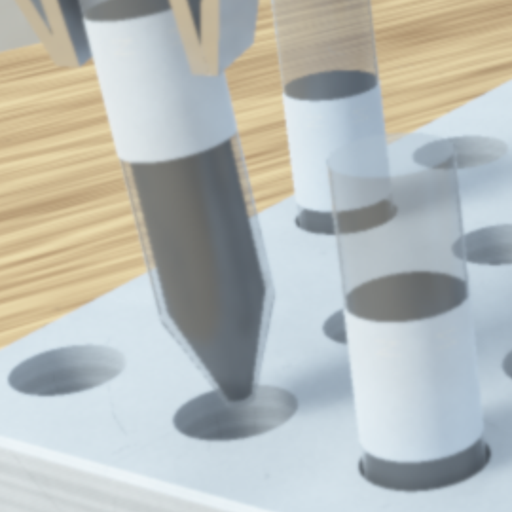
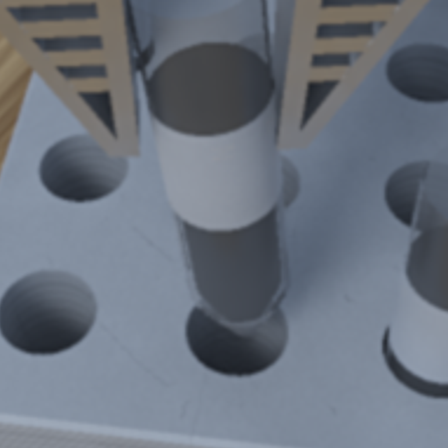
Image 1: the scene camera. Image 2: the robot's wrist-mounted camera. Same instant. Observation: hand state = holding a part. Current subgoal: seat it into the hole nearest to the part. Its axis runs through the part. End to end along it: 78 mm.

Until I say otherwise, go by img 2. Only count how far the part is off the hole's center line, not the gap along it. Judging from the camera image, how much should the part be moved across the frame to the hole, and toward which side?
1 mm toward the left
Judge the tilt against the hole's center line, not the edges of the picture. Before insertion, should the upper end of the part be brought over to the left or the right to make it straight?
right
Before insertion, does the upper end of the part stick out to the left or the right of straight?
left
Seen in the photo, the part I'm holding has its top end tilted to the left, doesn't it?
Yes
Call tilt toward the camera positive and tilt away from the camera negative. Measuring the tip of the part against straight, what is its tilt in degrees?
-2°
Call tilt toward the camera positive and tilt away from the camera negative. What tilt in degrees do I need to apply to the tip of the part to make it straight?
+2°
